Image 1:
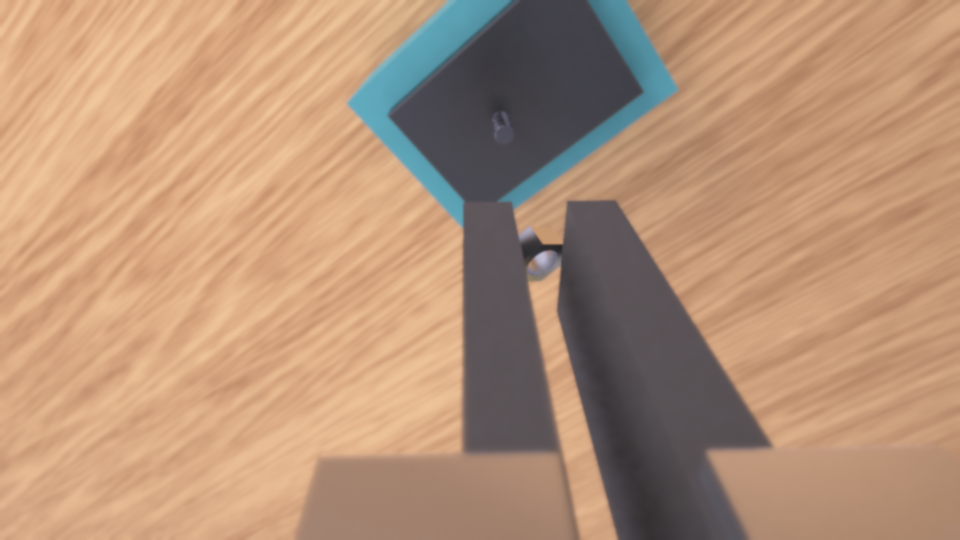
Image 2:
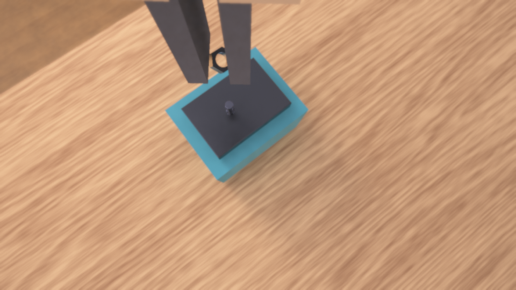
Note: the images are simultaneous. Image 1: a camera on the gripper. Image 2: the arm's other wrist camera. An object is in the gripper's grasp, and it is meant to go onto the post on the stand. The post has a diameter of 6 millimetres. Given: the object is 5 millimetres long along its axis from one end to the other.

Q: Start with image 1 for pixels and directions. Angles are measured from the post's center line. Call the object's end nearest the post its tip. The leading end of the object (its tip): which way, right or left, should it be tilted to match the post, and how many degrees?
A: Right, 19°
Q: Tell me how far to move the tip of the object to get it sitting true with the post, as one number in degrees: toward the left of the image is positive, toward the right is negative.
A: -19°
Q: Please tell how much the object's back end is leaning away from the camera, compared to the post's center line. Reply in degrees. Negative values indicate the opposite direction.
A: 24
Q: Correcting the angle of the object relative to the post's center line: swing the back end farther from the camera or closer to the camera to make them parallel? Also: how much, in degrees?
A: 24 deg closer
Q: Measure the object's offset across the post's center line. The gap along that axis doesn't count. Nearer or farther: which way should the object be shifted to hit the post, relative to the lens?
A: Nearer
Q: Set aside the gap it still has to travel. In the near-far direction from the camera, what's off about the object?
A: It's too far from the camera.
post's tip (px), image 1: (504, 135)
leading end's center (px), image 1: (528, 245)
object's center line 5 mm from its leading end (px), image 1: (541, 263)
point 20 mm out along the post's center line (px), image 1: (509, 157)
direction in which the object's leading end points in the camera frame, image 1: [-0.42, -0.68, 0.60]
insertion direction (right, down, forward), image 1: [-0.01, -0.51, 0.86]
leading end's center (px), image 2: (219, 61)
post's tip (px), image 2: (229, 104)
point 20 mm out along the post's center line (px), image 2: (226, 94)
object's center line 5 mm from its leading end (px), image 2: (222, 59)
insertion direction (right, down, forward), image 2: [-0.02, 0.19, 0.98]
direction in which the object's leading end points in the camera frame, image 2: [-0.42, -0.12, 0.90]
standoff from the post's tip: 65.6 mm
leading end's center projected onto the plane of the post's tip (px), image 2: (229, 106)
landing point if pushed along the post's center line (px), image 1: (504, 140)
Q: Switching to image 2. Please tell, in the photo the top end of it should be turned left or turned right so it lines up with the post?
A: left
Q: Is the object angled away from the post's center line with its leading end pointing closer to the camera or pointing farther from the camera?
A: farther
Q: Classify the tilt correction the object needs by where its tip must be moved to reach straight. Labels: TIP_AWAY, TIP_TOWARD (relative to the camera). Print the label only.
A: TIP_TOWARD
